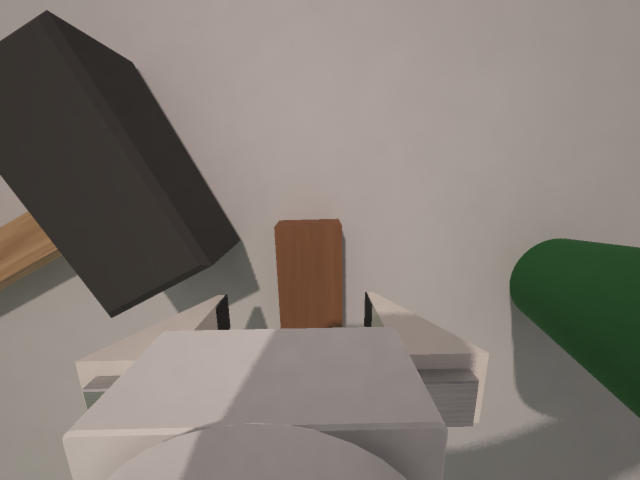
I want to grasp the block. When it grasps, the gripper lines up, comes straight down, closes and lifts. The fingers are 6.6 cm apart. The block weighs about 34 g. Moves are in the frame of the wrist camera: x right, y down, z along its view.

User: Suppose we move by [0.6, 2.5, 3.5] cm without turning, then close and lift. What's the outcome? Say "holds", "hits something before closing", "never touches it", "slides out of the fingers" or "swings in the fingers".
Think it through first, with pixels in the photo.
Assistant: Open fingertips: [257, 337] and [365, 335]
Their height above the table: 1.0 cm
Way in: clear.
The fingers overlap it by 1.2 cm from their tips.
Width at the pads: 3.4 cm
Once gripped, the pads press on it head-on.
Weight: about 34 g
Center of mass: [310, 285], 3.3 cm horizontally from the middle of where it's gripped
The pads can hold that.
Answer: holds
